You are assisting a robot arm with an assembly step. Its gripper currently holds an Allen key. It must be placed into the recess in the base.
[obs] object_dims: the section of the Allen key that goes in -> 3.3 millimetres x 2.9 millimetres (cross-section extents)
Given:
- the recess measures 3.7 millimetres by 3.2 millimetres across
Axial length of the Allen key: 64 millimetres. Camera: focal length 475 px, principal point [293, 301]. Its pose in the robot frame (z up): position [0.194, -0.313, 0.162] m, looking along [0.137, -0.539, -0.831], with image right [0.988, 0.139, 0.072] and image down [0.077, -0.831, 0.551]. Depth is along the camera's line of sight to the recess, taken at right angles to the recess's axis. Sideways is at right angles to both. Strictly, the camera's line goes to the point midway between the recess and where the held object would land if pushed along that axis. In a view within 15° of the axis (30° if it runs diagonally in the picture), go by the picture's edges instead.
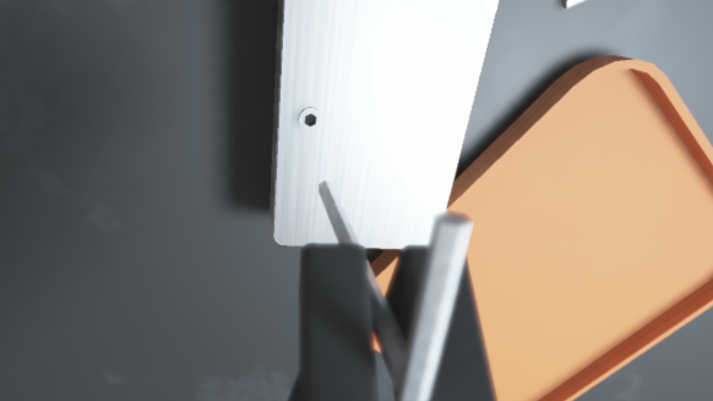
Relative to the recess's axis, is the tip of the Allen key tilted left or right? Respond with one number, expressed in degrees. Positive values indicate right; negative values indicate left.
-1

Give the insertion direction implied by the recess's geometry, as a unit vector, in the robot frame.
[0.00, 0.00, -1.00]

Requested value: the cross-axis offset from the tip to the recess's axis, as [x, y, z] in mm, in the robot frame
[-0.4, 6.0, 0.0]

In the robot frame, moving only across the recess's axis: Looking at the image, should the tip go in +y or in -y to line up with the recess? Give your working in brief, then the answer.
Move right ≈ 2.7 mm, along [0.86, 0.52, 0.00]
Move away from the camera ≈ -5.4 mm, along [0.52, -0.86, 0.00]
y: 2.7 × 0.52 + -5.4 × -0.86 = 6.0 mm
So: +y

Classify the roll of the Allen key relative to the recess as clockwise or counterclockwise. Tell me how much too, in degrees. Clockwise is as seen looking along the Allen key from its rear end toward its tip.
counterclockwise, 3 deg

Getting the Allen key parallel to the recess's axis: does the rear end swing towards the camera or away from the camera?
towards

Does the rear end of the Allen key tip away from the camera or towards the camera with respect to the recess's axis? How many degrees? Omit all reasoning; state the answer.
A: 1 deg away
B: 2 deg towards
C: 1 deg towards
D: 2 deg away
D

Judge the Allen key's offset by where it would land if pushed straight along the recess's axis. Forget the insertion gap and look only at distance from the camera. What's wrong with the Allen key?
Too far from the camera.

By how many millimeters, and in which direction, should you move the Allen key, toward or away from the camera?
5.4 mm toward the camera

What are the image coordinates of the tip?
[324, 187]

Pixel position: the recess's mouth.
[310, 120]

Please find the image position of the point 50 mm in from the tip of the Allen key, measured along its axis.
[385, 328]

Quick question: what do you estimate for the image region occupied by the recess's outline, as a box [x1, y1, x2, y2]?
[304, 113, 316, 126]

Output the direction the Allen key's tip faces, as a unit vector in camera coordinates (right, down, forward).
[-0.11, -0.57, 0.81]

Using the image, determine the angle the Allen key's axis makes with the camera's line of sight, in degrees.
24 deg

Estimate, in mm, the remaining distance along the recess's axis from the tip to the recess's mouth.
Can't tell exactly from nearly end-on: roughly 28 to 43 mm. A look from the side would settle it.

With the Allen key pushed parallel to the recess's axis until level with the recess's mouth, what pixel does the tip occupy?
[308, 142]

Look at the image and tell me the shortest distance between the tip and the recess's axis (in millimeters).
6.0 mm
